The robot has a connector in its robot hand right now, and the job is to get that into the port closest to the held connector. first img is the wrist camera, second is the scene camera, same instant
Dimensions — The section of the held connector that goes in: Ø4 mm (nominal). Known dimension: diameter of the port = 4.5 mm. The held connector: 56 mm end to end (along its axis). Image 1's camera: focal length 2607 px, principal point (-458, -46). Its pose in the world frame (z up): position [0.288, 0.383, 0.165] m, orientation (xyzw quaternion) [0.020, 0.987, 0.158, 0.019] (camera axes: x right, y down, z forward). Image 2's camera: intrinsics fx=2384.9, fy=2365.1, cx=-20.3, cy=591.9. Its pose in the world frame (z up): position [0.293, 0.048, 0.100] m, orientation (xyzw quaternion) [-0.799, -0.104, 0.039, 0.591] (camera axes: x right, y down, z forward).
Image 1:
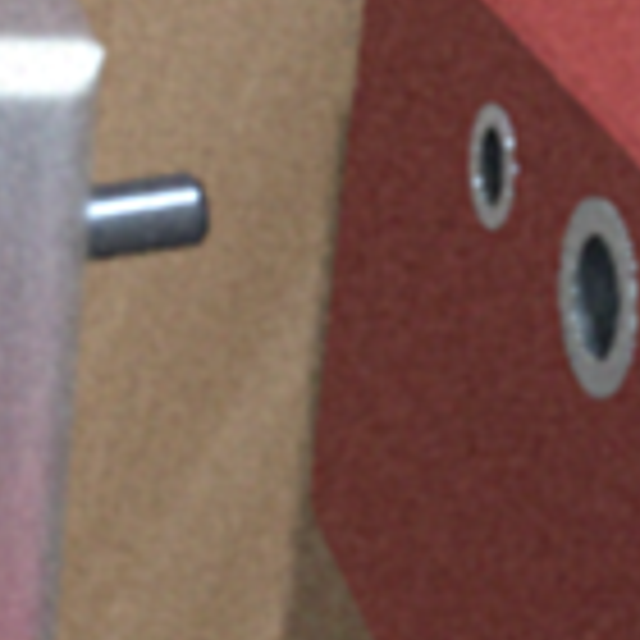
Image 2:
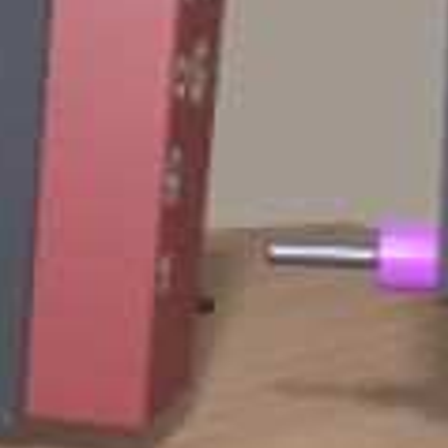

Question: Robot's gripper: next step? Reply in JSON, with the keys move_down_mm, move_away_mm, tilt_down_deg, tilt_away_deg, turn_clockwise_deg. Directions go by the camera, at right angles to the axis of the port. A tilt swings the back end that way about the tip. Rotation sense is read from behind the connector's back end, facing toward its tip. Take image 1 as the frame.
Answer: {"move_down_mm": -2.4, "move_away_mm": 4.7, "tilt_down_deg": -9, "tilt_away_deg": -2, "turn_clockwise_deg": 0}
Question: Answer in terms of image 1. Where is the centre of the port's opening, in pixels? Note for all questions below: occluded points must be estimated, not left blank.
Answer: (492, 166)
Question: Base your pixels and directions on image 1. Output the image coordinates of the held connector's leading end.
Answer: (203, 207)
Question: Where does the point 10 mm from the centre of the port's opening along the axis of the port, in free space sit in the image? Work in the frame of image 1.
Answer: (303, 163)
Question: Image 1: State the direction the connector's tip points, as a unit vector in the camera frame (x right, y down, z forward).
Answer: [0.99, -0.15, -0.05]
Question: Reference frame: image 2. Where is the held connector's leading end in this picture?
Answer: (266, 251)
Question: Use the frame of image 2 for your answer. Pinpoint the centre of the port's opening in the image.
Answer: (165, 273)
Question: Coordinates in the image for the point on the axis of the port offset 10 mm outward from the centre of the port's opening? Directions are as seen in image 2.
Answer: (225, 279)
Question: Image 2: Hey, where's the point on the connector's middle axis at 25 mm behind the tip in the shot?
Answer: (421, 259)
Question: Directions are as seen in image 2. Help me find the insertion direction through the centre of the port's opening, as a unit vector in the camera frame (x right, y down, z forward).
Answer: [-0.96, -0.13, 0.23]
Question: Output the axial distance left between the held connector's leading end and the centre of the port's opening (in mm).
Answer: 16.4 mm
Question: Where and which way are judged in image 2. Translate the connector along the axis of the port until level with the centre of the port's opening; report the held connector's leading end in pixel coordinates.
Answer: (168, 242)
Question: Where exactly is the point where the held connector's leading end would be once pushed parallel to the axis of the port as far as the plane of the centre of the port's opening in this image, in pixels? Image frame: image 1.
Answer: (523, 212)
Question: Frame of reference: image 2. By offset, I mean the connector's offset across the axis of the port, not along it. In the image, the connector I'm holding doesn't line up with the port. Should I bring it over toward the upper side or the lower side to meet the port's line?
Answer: lower
